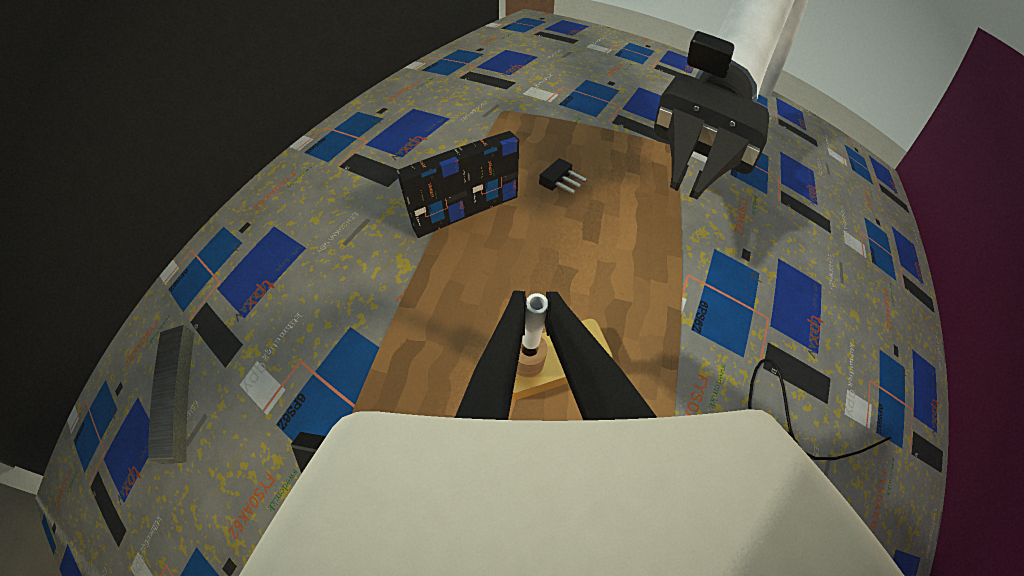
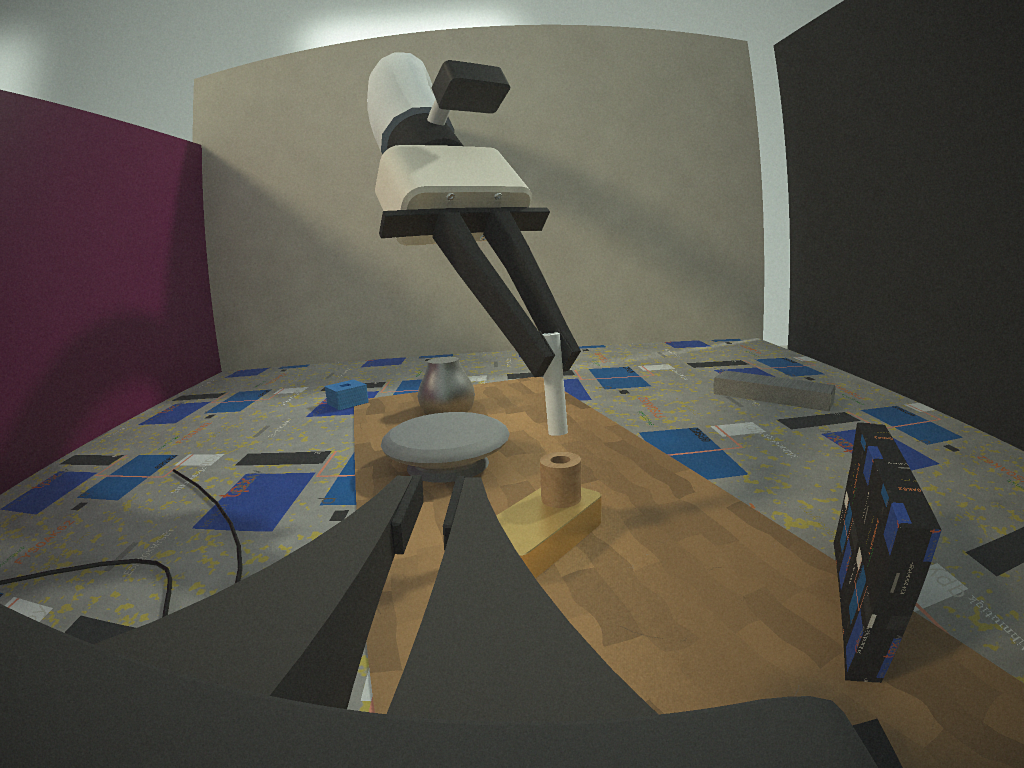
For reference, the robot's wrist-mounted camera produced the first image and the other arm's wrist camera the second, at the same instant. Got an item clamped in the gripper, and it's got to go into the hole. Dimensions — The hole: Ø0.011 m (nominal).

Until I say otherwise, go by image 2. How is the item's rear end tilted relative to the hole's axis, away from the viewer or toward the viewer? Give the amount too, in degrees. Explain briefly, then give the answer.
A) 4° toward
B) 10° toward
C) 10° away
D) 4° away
If it were straight, the item would be seen about 70° from end-on
It's seen about 74° from end-on
Its rear end leans 74 - 70 = 4° away from the viewer, so its leading end points toward the viewer
Final answer: D
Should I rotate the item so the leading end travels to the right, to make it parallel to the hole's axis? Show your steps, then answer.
Leading end at (558, 432)
50 mm back along its center line: (550, 341)
If it were straight, that would be at (555, 342)
The difference has a component of 4.8 px to the left
At about 1.91 px/mm, that's 4.8 / 1.91 = 2.5 mm
Its rear end leans asin(2.5 / 50) = 3° that way, so its leading end points to the right
Final answer: No
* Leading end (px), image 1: (531, 340)
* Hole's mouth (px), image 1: (529, 348)
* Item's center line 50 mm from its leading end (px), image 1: (536, 306)
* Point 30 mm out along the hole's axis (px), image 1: (532, 327)
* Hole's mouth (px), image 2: (560, 459)
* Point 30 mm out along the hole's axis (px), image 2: (559, 408)
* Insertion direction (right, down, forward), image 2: [0.06, 0.97, 0.25]
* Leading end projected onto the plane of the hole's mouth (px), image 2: (558, 458)
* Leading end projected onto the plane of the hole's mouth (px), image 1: (529, 350)
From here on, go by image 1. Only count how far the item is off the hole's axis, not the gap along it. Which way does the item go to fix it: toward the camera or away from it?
Away from the camera, 1.5 mm.
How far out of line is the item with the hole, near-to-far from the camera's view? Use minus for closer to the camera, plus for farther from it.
-1.5 mm
